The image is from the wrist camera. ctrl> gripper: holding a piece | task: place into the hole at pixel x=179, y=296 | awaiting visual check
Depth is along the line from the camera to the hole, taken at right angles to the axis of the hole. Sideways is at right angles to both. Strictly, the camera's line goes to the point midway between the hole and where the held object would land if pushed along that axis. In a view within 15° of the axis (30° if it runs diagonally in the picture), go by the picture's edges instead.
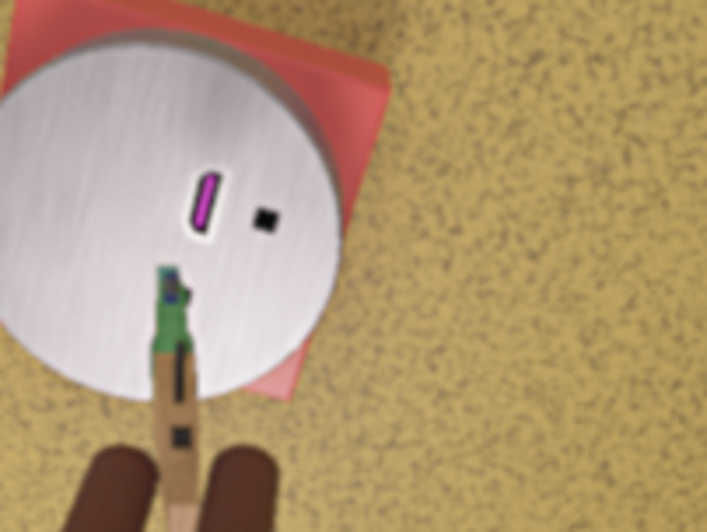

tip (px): (167, 275)
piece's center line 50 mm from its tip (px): (177, 433)
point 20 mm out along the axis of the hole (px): (163, 338)
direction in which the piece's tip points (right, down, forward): [-0.19, -0.44, 0.88]
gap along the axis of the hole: 26.5 mm
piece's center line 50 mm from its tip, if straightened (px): (104, 420)
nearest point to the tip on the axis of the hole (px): (157, 354)
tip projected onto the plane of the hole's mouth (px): (189, 224)
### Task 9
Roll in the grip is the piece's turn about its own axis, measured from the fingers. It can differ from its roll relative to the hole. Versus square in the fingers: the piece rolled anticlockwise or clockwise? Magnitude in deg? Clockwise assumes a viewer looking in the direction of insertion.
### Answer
Can't tell exactly from this view: somewhere between 42 degrees clockwise and 1 degree anticlockwise. A closer look or another angle would help.
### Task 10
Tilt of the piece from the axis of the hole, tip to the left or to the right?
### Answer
left
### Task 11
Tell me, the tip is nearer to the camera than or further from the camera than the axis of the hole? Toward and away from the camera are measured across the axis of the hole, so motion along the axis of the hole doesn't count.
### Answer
nearer
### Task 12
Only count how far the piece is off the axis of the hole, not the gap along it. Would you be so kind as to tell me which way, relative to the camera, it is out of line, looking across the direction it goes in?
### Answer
Toward the camera
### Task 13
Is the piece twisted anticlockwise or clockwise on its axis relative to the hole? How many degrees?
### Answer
Unclear from this view: somewhere between 25 degrees clockwise and 19 degrees anticlockwise. A closer look or another angle would help.
